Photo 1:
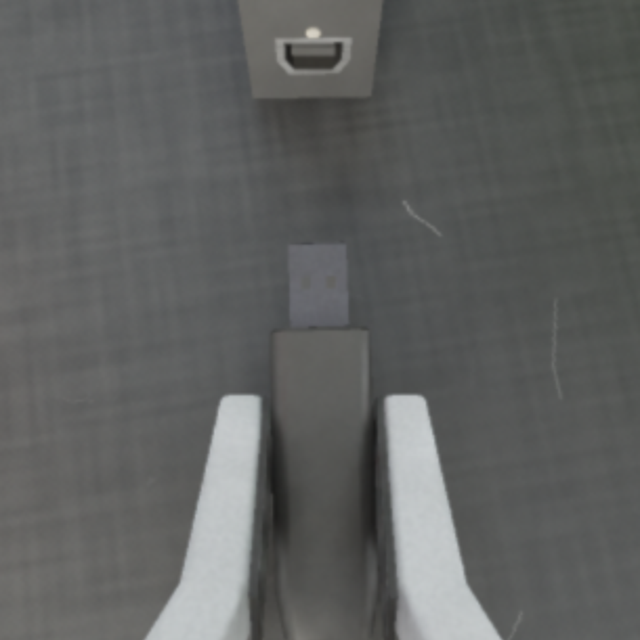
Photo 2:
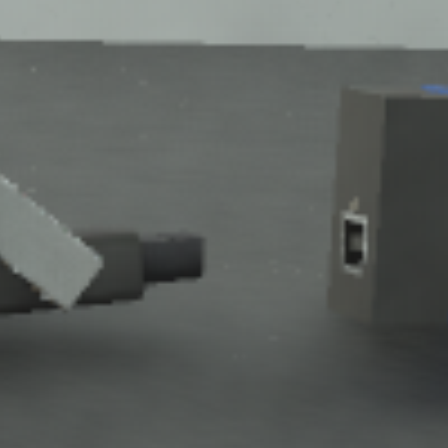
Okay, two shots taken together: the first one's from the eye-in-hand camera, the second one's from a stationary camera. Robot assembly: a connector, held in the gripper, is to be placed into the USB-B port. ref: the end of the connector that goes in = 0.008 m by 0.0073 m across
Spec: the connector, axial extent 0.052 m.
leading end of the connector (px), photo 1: (317, 247)
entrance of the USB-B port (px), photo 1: (313, 56)
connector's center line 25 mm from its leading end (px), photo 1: (322, 424)
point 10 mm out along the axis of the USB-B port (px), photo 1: (314, 117)
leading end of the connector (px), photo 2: (196, 254)
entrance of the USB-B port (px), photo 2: (354, 243)
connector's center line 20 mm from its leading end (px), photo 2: (86, 266)
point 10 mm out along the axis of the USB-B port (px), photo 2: (301, 243)
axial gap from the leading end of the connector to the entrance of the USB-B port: 29.4 mm
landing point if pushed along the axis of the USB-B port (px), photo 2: (353, 256)
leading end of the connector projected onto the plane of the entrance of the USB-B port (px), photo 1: (313, 63)

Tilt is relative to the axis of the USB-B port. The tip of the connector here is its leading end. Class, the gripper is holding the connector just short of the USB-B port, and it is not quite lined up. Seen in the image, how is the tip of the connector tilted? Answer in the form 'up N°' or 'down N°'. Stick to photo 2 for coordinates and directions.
up 6°

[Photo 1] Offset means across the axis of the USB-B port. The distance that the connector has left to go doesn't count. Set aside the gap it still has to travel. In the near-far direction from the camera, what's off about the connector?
It's too far from the camera.

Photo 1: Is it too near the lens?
No

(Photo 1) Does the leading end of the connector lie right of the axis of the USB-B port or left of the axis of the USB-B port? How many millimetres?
0.0 mm
